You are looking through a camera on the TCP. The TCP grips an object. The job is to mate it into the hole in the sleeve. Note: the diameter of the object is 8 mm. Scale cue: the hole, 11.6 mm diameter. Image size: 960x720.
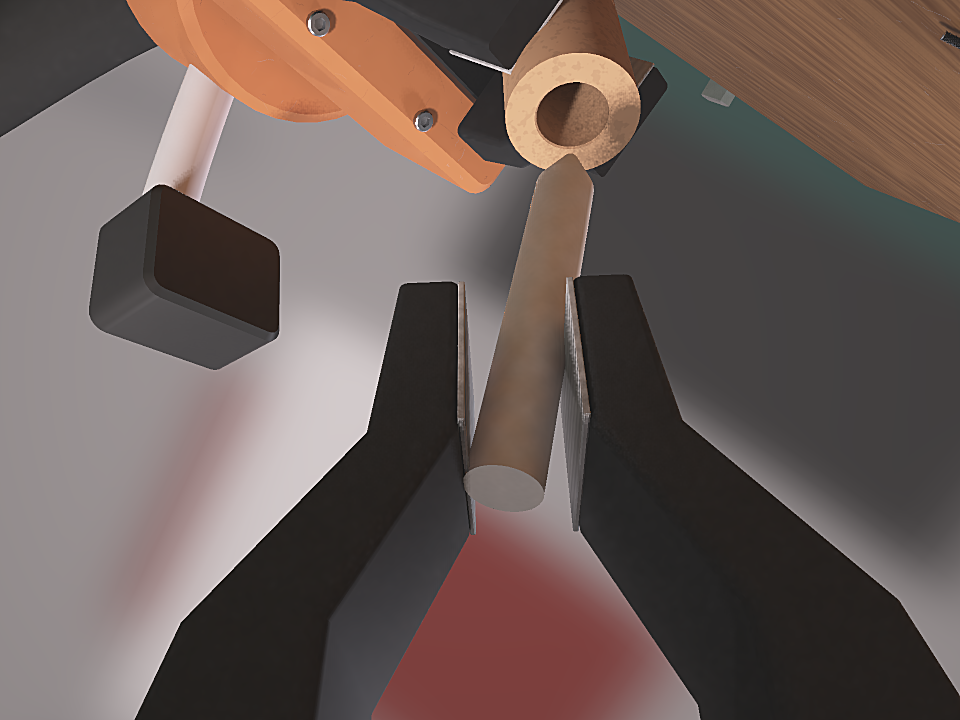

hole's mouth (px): (572, 116)
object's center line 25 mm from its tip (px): (547, 274)
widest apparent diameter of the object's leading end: 14 px
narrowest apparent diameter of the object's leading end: 12 px
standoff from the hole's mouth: 16.0 mm
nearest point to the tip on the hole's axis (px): (582, 176)
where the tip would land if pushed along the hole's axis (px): (561, 99)
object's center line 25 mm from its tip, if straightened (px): (588, 279)
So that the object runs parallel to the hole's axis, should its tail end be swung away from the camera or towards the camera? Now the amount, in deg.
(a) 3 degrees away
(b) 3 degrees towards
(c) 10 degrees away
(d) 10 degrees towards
a
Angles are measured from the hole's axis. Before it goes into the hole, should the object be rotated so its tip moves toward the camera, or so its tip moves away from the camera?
It should be rotated so its tip moves toward the camera.
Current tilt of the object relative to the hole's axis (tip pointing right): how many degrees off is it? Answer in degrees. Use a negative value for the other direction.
11
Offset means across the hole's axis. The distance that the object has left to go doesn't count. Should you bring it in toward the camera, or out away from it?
Out away from it
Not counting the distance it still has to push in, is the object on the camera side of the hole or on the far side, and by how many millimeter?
On the camera side, 3.4 mm.
